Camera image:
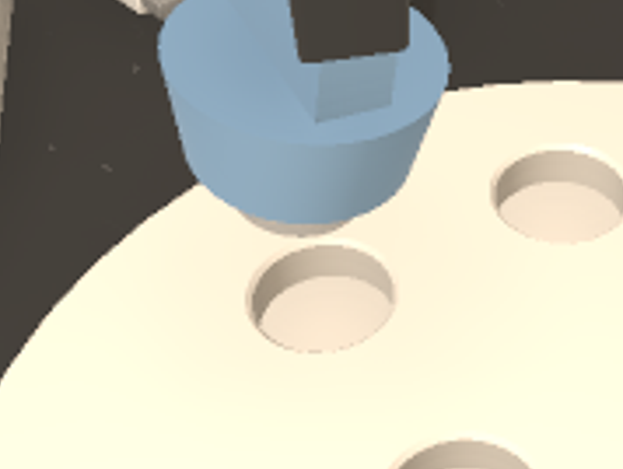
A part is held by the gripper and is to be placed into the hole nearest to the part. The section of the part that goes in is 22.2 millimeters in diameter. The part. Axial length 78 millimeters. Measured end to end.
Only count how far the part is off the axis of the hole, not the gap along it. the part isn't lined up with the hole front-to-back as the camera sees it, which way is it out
back, away from the camera
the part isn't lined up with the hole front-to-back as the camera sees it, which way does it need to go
forward, toward the camera
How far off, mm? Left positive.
1.5 mm
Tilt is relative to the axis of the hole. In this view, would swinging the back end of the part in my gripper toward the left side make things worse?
No
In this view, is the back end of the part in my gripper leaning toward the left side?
No
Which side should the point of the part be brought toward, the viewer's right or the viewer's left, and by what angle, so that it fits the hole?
The viewer's right, 10°
